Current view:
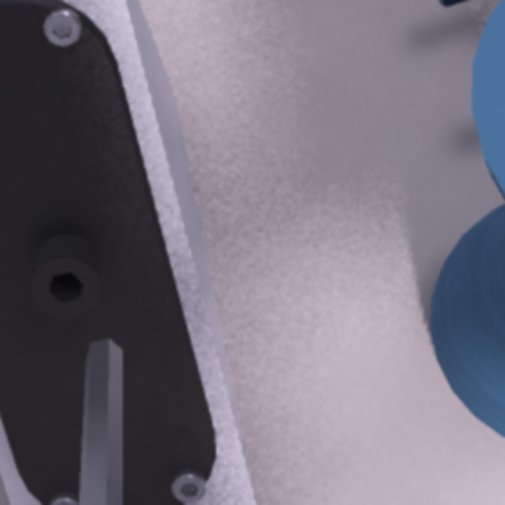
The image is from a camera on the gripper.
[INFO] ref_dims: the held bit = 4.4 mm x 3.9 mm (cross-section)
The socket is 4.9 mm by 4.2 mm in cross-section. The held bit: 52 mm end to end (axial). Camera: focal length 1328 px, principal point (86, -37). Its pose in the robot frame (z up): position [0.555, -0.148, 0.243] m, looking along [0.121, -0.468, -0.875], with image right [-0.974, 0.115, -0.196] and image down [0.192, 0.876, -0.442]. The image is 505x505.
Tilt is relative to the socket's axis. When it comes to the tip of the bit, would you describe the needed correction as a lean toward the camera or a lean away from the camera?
Toward
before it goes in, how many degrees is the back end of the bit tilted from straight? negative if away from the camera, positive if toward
+2°
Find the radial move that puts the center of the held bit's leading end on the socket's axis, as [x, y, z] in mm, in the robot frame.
[6.1, 1.7, -1.5]
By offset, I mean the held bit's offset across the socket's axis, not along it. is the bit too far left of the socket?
no
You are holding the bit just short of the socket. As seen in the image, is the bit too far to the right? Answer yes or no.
Yes
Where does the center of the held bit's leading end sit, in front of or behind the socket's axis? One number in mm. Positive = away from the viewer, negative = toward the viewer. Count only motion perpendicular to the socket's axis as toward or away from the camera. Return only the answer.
-3.8
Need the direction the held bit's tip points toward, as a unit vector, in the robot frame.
[0.04, -0.68, -0.73]
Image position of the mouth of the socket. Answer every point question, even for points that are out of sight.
(65, 288)
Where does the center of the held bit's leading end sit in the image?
(104, 353)
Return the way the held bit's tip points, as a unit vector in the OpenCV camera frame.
[0.03, -0.27, 0.96]
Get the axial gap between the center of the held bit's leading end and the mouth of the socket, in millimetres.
19.8
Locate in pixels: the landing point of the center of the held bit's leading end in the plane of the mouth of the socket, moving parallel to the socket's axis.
(107, 265)
